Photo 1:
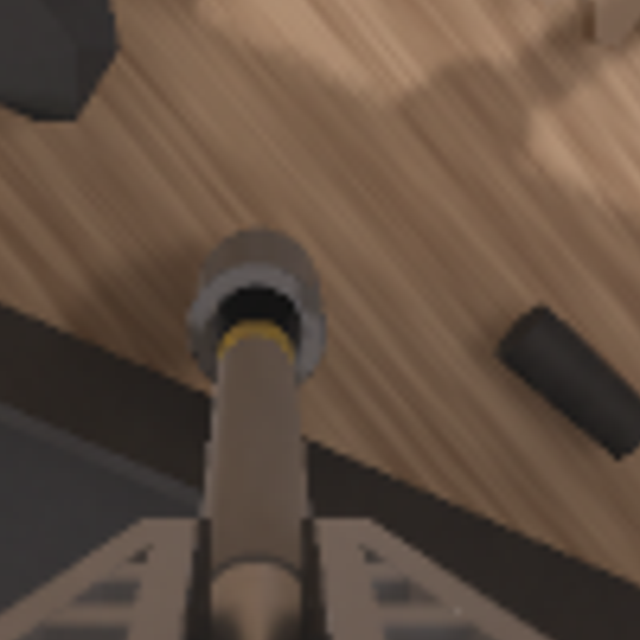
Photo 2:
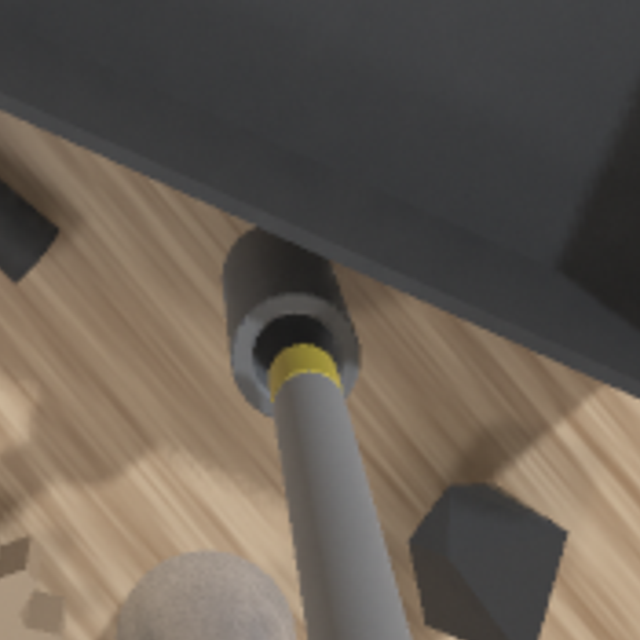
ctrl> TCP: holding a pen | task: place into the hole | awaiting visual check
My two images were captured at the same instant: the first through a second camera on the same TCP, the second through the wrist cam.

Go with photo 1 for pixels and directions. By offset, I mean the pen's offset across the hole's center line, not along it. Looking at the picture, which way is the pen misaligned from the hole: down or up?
Down

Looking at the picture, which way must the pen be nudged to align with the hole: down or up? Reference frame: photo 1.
Up

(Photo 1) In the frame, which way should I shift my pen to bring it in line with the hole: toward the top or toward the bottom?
top
